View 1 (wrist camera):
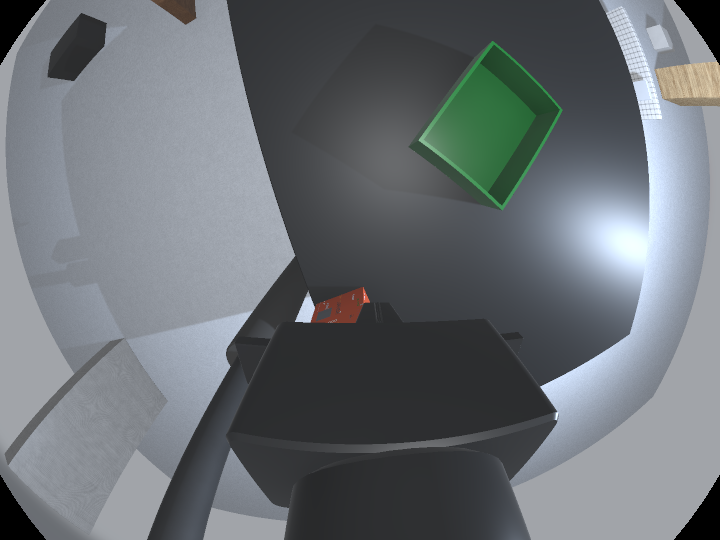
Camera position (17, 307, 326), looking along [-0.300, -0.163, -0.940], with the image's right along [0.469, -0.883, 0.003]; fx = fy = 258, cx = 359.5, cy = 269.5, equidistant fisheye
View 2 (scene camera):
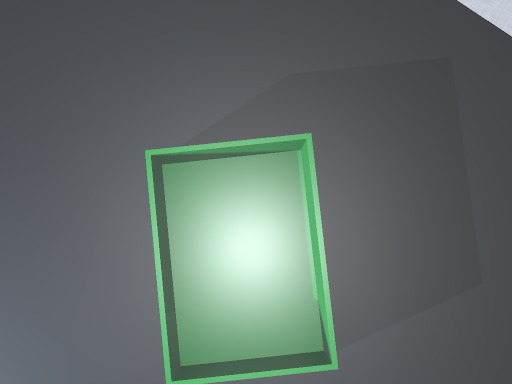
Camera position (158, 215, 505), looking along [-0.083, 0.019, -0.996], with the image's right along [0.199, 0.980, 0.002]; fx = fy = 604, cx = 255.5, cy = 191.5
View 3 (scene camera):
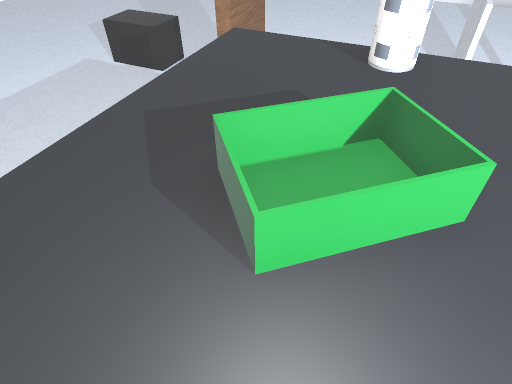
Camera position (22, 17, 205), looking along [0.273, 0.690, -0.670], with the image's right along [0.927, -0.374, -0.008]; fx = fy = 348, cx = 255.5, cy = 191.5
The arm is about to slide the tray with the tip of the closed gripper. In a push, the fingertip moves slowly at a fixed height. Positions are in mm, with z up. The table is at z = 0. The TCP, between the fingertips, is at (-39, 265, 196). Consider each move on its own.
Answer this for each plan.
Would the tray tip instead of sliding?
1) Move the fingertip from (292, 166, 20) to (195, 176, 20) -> No
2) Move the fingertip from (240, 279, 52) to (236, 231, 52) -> No
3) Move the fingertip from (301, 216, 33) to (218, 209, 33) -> No
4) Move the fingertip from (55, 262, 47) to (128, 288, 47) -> No
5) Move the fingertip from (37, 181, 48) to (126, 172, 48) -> No
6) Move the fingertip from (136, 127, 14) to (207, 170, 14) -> No
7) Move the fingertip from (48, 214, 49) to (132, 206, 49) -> No
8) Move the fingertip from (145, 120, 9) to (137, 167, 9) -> No
